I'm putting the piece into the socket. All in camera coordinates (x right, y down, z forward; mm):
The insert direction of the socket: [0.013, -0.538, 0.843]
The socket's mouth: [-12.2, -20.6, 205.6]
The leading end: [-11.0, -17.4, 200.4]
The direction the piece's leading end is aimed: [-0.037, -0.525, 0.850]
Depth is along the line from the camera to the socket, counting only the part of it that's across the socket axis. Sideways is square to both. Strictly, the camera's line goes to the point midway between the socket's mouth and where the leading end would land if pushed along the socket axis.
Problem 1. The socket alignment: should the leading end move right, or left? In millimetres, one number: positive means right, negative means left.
-1.3
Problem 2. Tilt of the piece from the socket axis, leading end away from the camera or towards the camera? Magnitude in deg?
1.2° away
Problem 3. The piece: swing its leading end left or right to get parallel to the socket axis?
right
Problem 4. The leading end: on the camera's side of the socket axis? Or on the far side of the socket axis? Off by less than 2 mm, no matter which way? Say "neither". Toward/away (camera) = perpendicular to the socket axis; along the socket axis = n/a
neither
